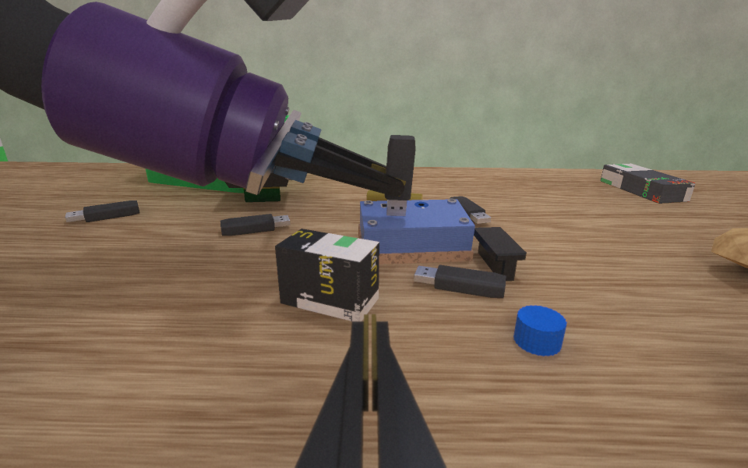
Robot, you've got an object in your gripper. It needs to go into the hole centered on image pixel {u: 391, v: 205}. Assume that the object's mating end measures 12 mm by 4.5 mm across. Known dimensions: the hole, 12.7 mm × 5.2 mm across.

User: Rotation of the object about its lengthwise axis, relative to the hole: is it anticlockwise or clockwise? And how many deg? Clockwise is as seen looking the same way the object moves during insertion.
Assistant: 4 deg clockwise
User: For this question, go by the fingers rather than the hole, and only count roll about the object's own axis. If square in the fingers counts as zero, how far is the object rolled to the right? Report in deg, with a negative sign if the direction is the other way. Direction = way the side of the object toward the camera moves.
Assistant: 0
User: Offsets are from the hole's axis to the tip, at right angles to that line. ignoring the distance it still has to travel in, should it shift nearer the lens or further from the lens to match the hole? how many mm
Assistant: further from the lens, 20.5 mm
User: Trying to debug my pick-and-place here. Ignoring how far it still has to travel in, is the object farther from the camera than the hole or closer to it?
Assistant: Closer
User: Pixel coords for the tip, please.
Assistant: x=395, y=214
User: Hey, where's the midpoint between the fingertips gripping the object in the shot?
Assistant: x=402, y=185
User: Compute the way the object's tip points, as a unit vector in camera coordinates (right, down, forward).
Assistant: [-0.05, 0.87, 0.49]
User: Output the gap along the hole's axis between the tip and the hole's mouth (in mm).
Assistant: 3.2
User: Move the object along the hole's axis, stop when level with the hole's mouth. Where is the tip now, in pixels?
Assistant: x=395, y=219
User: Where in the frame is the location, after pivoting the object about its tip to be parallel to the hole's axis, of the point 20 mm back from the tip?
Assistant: x=397, y=184
